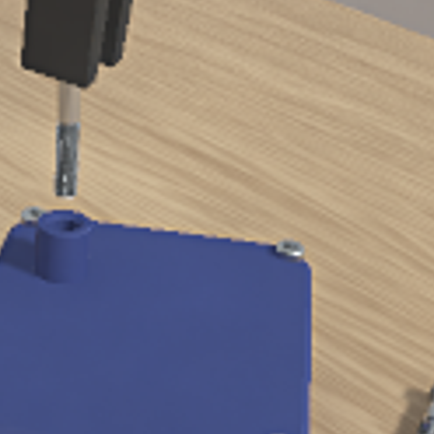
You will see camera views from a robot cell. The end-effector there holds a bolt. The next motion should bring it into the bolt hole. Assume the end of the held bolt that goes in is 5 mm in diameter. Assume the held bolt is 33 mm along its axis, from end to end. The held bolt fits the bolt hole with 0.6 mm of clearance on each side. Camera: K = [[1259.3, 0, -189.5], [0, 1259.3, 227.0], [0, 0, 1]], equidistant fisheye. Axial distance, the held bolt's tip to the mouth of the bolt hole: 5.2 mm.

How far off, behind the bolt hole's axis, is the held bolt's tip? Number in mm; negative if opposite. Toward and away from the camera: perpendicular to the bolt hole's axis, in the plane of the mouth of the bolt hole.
2.7
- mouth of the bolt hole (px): (64, 221)
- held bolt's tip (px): (65, 193)
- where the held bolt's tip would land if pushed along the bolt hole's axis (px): (64, 215)
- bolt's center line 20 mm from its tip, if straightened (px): (70, 105)
